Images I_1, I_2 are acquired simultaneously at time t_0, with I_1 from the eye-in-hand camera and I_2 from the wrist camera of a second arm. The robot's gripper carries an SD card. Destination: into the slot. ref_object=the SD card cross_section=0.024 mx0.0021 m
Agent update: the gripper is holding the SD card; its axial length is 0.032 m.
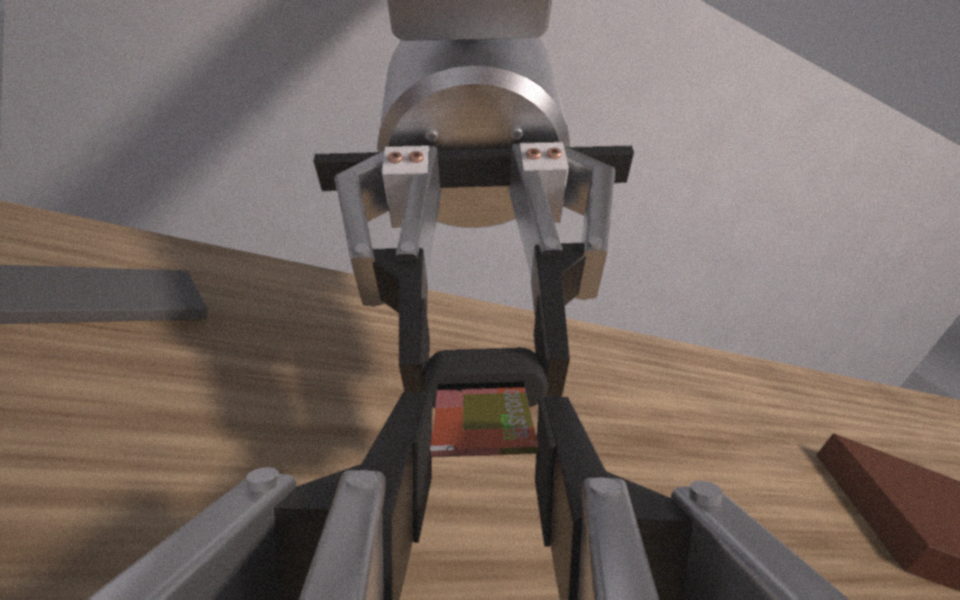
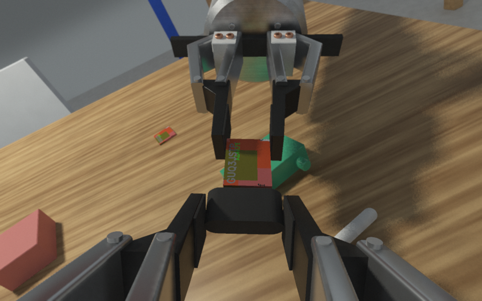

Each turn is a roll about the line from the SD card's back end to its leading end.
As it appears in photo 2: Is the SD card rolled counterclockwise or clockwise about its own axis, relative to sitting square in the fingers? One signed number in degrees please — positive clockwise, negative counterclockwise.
2.7
